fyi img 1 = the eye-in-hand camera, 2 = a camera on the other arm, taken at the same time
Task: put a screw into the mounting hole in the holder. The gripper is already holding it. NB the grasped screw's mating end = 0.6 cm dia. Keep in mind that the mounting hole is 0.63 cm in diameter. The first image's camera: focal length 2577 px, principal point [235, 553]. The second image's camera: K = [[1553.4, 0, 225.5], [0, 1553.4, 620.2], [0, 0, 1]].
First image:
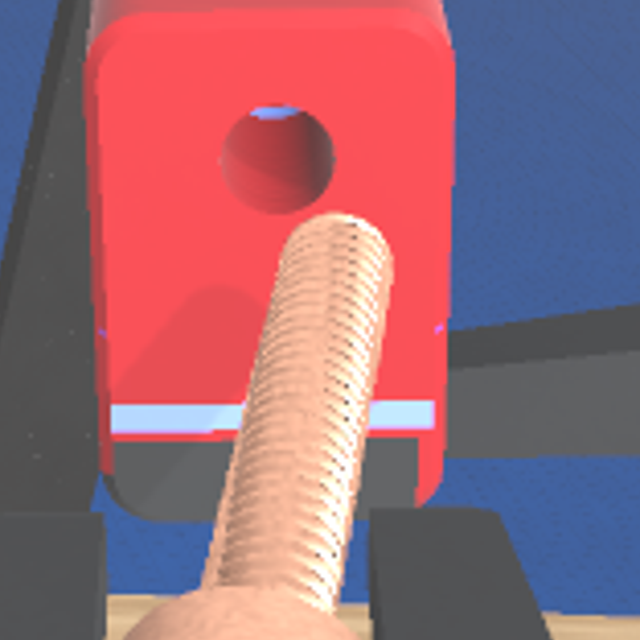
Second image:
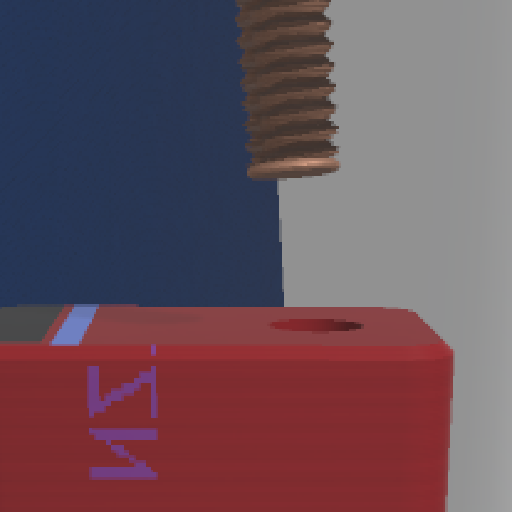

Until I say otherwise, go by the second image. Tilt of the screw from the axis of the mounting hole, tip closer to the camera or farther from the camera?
Closer
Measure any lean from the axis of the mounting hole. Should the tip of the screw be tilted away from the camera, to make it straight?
Yes
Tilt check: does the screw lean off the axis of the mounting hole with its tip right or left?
Right
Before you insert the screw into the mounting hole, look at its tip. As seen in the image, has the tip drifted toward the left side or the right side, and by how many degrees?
The right side, 5 degrees
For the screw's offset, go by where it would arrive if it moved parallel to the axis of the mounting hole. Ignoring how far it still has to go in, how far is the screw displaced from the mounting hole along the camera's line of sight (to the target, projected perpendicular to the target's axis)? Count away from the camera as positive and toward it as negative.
-3 mm
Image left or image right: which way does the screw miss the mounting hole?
Image left
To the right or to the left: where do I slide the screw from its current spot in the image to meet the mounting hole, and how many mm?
To the right, 2 mm
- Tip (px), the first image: [337, 261]
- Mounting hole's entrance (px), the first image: [277, 160]
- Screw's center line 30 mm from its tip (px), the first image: [268, 600]
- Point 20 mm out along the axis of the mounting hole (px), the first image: [286, 316]
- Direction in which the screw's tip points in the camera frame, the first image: [0.13, -0.57, 0.81]
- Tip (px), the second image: [294, 174]
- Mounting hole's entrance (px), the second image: [315, 325]
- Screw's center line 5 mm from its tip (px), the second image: [288, 89]
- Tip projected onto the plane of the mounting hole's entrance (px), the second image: [291, 331]
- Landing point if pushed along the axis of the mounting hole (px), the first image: [330, 189]
